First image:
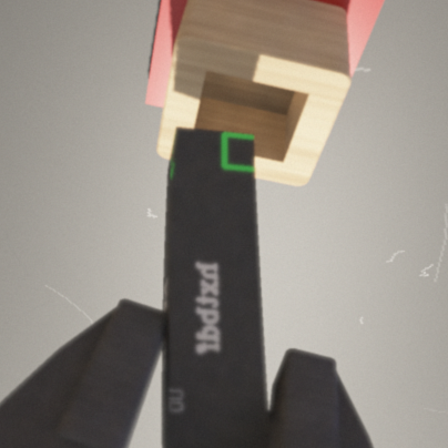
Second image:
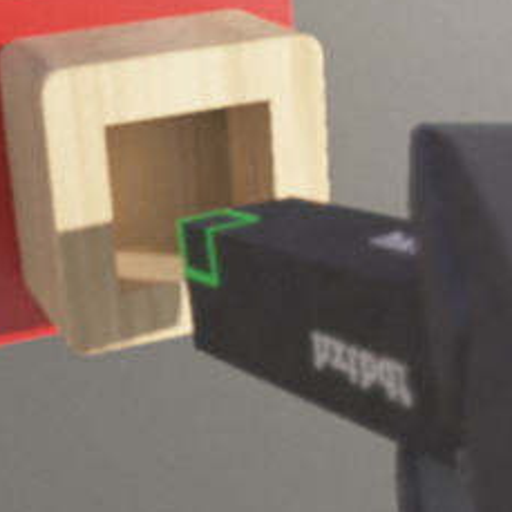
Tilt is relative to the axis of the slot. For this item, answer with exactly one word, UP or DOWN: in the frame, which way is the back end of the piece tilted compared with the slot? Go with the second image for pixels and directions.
UP

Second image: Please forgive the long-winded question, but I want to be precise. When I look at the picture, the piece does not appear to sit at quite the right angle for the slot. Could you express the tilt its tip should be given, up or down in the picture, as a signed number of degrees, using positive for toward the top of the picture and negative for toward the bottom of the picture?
+8.5°

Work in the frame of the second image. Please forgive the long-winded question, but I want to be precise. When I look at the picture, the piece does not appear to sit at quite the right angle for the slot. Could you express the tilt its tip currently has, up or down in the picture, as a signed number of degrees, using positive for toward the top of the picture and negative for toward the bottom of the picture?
-8.5°

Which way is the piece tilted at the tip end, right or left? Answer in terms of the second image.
Left

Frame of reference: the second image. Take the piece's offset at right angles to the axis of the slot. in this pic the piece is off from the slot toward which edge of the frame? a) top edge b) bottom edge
b

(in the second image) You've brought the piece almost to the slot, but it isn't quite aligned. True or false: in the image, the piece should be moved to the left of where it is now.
True

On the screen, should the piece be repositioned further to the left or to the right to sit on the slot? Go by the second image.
It should be repositioned further to the left.
